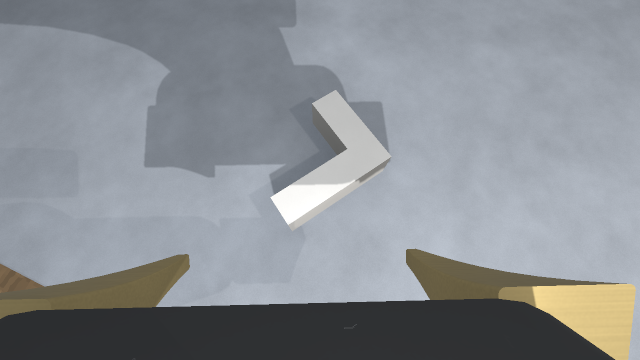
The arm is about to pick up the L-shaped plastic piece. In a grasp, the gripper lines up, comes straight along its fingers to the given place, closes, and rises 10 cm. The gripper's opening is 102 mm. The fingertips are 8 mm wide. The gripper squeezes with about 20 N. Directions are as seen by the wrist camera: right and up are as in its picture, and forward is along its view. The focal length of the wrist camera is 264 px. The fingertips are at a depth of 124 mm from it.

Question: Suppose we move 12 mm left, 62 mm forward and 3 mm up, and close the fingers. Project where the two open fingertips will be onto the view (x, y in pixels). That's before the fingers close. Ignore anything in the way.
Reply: (216, 230) and (360, 226)

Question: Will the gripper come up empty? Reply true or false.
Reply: true

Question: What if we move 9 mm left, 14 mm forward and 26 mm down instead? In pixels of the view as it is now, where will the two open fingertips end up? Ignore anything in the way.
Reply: (185, 301) and (380, 297)

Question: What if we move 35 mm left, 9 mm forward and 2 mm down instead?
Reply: (128, 260) and (331, 255)

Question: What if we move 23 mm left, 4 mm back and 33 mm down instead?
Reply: (132, 336) and (357, 330)

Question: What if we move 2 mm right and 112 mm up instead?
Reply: (194, 23) and (410, 19)

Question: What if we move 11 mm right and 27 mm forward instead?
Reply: (231, 246) and (409, 242)

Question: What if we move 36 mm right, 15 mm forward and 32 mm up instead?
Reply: (271, 190) and (464, 186)

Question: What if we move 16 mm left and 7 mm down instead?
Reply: (156, 275) and (372, 270)

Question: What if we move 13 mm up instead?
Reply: (189, 234) and (405, 229)
